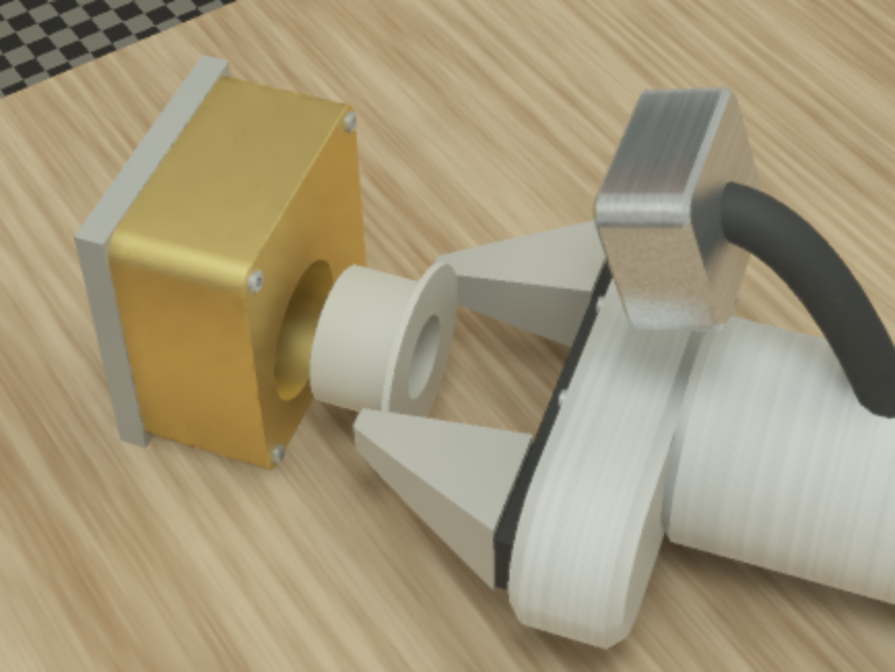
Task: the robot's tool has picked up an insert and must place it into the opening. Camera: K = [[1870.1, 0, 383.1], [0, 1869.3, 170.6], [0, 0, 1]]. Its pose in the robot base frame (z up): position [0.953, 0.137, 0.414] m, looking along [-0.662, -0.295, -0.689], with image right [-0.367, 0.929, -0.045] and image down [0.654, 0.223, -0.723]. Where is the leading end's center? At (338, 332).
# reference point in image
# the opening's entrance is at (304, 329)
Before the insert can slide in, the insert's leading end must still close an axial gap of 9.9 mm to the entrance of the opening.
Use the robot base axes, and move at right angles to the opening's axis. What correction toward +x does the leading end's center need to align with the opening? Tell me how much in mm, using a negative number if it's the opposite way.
1.1

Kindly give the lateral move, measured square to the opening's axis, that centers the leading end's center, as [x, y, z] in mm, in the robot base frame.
[1.1, 0.0, -1.2]

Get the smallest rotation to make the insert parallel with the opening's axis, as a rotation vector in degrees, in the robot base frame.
[0, 0, 1]

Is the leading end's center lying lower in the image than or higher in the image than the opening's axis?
Higher

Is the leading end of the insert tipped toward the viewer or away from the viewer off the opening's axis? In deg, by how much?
0°
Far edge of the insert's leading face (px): (358, 338)
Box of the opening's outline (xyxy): [274, 259, 333, 400]
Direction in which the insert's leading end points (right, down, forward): [-0.93, -0.23, 0.30]
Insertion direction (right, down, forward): [-0.93, -0.22, 0.30]
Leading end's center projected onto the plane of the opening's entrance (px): (306, 324)
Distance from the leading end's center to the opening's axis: 1.6 mm
